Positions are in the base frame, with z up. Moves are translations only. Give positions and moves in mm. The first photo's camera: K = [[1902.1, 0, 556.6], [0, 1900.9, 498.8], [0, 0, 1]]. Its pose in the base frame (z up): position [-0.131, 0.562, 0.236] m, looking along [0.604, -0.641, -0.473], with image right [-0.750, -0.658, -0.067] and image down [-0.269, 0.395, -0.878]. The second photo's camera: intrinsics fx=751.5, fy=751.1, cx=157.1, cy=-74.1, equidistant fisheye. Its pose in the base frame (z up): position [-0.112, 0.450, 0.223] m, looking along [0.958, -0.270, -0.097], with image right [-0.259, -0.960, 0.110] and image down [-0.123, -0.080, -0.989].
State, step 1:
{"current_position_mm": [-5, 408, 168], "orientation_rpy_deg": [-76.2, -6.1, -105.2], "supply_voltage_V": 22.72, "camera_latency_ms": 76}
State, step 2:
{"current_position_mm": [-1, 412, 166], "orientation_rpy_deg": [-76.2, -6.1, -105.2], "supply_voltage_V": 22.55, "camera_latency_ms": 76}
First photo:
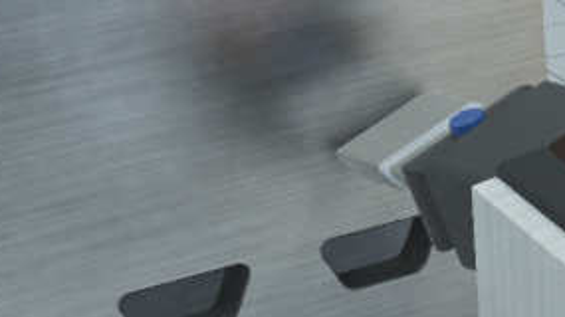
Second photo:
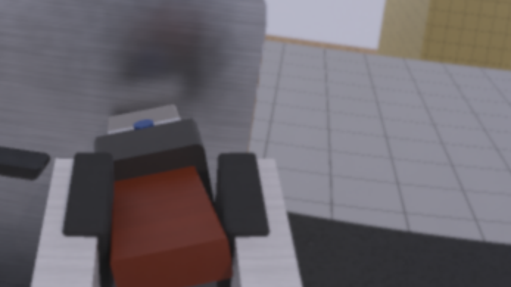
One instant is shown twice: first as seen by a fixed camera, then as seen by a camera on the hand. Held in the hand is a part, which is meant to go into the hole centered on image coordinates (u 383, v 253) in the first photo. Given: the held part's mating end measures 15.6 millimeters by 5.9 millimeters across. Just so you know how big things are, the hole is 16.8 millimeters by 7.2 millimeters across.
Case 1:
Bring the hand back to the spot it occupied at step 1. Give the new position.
[-5, 408, 168]
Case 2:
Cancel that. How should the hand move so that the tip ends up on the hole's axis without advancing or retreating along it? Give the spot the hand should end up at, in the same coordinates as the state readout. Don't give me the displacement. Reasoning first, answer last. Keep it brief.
Now at [-1, 412, 166]
Move by [1, 2, -15]
x: -1 + 1 = 0
y: 412 + 2 = 414
z: 166 - 15 = 151
Final answer: [0, 414, 151]
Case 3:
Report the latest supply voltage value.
22.55 V
